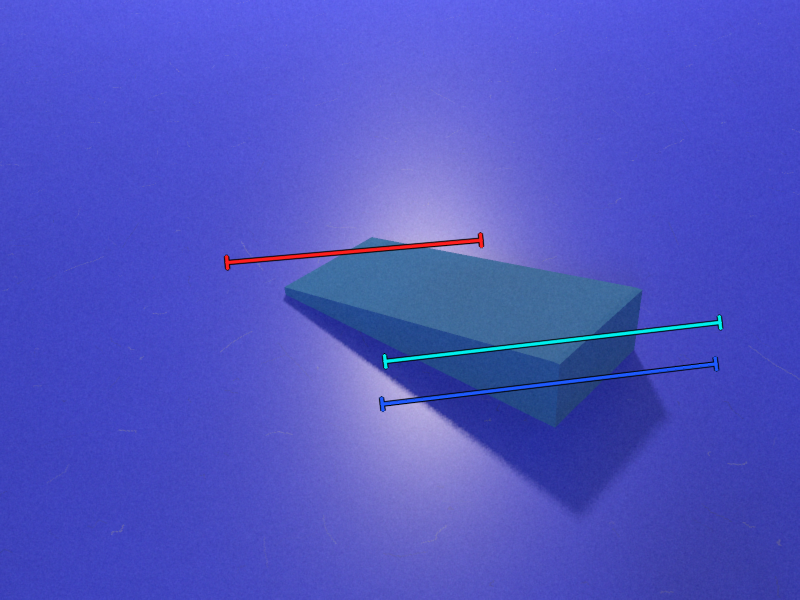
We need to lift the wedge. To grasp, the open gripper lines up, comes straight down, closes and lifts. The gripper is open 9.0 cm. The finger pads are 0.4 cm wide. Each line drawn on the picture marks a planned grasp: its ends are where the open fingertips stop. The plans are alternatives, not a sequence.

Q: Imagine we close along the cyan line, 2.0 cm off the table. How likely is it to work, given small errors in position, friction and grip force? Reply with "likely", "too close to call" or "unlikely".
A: unlikely

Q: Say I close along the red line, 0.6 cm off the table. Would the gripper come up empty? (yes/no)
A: yes
